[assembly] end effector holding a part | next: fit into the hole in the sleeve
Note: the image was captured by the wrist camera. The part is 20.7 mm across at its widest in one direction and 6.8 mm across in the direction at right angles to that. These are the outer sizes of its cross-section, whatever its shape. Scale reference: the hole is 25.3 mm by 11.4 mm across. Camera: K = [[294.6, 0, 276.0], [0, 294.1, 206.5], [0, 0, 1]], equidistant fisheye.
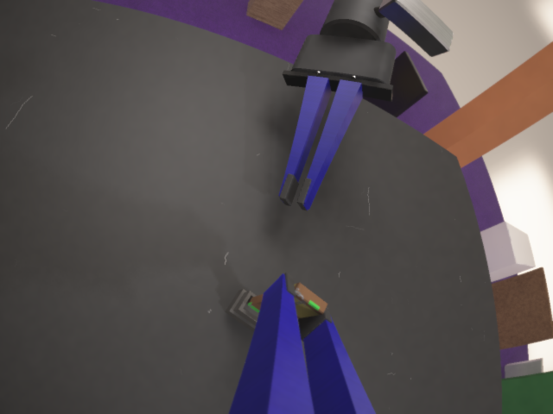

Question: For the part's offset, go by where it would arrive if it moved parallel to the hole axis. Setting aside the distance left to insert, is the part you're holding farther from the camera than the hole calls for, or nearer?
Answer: Nearer

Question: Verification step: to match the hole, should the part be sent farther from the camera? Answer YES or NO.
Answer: YES

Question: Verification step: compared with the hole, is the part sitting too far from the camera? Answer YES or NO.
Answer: NO

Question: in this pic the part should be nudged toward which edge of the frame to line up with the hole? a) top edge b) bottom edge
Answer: b

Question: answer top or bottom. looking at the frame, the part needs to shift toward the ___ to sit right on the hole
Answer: bottom
